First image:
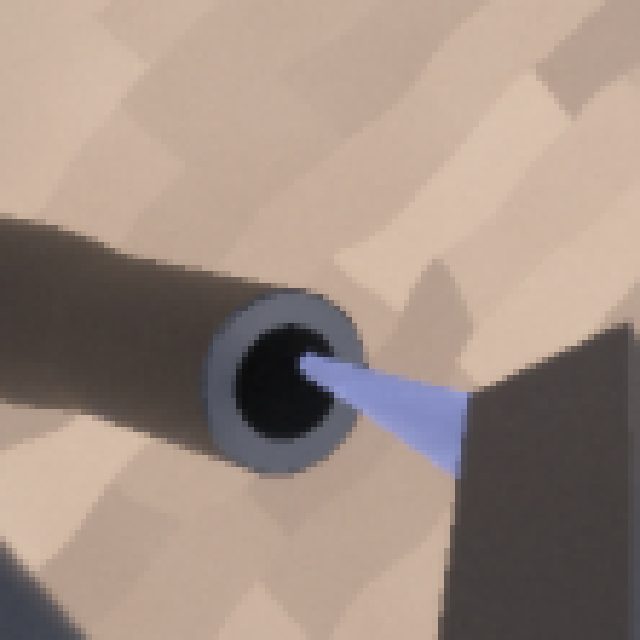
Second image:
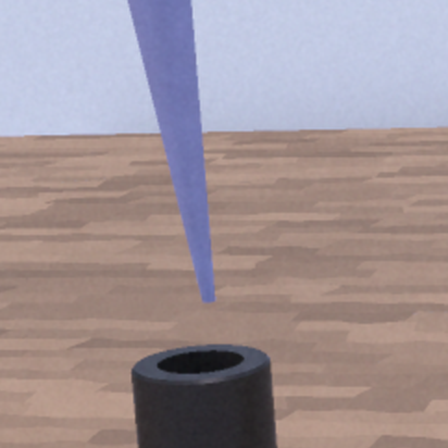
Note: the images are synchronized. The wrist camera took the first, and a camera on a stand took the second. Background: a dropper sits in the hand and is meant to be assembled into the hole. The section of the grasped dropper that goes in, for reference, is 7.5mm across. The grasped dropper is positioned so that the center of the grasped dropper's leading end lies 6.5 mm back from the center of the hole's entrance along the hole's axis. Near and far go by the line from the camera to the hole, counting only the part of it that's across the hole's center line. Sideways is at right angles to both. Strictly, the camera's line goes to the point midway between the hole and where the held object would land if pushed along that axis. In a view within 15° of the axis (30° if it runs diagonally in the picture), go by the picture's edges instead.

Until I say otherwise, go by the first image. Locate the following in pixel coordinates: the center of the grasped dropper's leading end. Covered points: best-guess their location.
[307, 363]

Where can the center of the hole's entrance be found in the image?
[287, 382]

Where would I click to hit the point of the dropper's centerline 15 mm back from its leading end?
[385, 398]

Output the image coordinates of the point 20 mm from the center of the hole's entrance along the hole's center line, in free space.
[393, 411]

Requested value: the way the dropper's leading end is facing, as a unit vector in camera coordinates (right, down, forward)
[-0.54, 0.00, 0.84]

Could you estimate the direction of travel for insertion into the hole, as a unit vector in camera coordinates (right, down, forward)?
[-0.56, 0.08, 0.82]

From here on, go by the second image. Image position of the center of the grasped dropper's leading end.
[209, 301]

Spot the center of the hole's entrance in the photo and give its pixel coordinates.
[200, 361]

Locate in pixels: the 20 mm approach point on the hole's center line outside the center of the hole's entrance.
[186, 191]

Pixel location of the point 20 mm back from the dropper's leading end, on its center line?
[181, 132]

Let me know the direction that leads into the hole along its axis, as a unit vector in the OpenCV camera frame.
[0.07, 0.97, 0.22]

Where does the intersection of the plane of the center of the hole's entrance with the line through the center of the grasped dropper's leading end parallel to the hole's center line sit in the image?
[213, 355]

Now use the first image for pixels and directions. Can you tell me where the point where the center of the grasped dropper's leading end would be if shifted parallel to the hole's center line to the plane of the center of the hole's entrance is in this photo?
[274, 355]

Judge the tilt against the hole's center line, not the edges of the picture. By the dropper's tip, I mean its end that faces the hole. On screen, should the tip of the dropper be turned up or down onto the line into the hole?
down

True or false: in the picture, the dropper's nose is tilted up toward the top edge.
True

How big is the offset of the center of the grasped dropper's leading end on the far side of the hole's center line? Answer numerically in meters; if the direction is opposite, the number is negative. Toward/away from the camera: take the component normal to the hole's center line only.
-0.0019

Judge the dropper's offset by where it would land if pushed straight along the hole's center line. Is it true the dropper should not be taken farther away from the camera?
No
